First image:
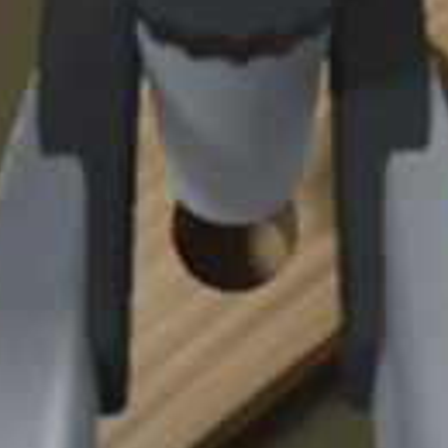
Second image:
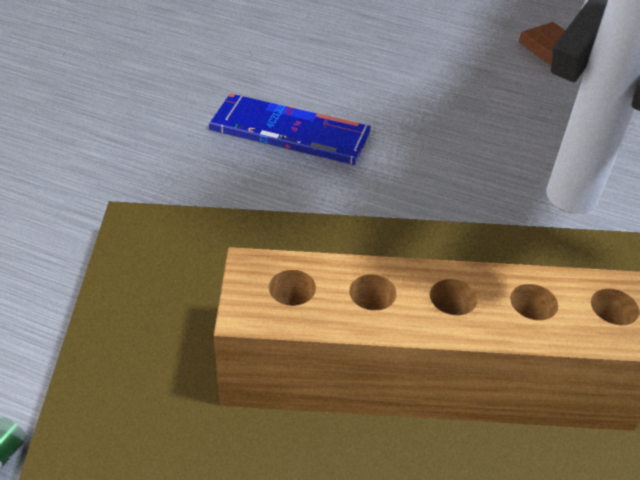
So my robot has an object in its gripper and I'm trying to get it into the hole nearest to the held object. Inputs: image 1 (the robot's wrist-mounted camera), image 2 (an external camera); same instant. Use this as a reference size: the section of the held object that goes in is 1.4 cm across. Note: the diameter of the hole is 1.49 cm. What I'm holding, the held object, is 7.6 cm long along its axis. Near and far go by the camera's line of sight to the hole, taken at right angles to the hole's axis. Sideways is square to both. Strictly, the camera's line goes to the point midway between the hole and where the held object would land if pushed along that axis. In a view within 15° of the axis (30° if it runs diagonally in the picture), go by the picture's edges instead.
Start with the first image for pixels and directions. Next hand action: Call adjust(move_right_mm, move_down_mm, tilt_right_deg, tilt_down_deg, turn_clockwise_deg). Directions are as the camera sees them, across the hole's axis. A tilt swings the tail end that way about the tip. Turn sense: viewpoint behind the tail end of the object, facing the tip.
adjust(0.0, -0.1, 0, 0, 0)
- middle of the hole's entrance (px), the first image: (234, 225)
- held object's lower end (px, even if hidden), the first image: (235, 149)
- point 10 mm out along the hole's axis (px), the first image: (234, 210)
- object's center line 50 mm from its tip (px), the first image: (234, 8)
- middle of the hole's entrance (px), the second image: (534, 301)
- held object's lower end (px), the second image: (571, 198)
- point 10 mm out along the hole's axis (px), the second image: (541, 280)
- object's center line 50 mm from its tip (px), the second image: (629, 38)
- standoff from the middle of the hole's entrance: 44.1 mm
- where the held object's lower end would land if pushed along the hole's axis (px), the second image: (534, 301)
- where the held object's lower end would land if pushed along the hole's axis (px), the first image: (234, 226)
